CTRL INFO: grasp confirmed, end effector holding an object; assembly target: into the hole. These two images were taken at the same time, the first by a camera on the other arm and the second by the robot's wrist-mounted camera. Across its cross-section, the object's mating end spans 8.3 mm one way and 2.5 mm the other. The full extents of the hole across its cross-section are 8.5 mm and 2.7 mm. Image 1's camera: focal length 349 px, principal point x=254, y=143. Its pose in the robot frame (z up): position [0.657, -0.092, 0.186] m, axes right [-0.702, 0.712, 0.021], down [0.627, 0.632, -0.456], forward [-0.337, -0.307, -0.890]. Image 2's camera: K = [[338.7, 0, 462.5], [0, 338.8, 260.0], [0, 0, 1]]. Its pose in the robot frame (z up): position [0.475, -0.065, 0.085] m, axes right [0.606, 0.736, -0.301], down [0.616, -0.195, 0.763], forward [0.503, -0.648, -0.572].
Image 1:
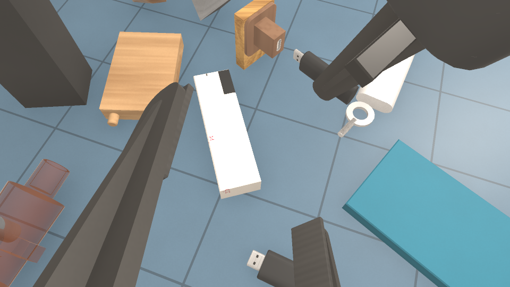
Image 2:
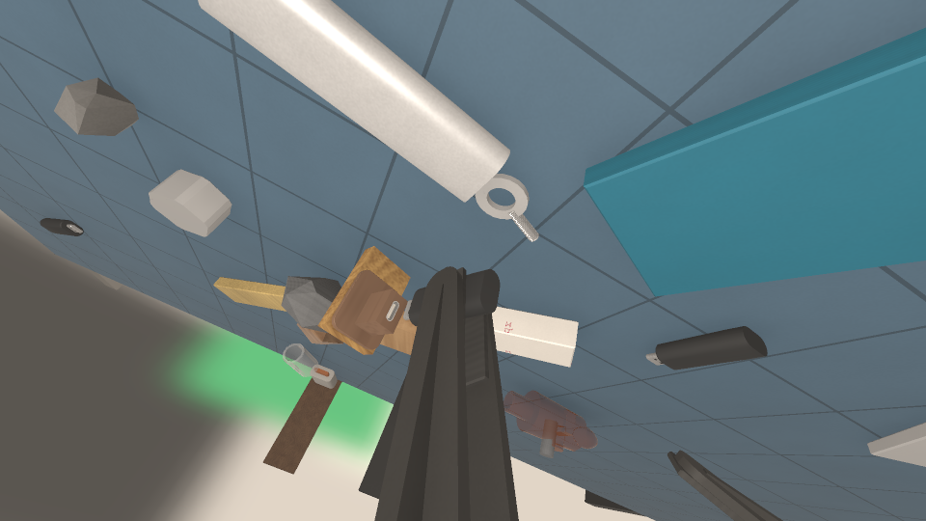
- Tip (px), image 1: x=294, y=53
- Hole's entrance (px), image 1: x=278, y=45
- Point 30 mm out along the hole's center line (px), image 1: x=317, y=74
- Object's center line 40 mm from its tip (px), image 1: x=350, y=94
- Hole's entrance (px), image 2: x=392, y=310
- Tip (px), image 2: x=407, y=310
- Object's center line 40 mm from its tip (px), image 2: x=486, y=291
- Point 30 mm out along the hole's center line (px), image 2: x=443, y=302
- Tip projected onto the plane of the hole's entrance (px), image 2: x=390, y=313
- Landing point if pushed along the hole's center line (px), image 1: x=279, y=42

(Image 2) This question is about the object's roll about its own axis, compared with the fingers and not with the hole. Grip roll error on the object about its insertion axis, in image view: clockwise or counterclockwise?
counterclockwise

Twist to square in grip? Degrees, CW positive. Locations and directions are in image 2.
+7°

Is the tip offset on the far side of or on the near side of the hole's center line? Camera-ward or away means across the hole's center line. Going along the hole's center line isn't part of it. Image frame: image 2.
Near side

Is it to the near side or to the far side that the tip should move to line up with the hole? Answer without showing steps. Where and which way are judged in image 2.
Far side

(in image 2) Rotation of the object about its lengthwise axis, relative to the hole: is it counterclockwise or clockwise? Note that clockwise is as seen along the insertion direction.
Counterclockwise

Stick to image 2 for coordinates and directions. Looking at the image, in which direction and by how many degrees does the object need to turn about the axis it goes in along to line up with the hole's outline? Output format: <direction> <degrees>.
clockwise 7

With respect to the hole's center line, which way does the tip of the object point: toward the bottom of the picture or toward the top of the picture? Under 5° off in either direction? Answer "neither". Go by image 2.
neither

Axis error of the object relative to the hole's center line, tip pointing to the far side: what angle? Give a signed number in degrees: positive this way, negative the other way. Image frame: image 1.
-3

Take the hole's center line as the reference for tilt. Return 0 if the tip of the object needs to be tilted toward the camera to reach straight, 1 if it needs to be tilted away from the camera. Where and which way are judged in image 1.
1
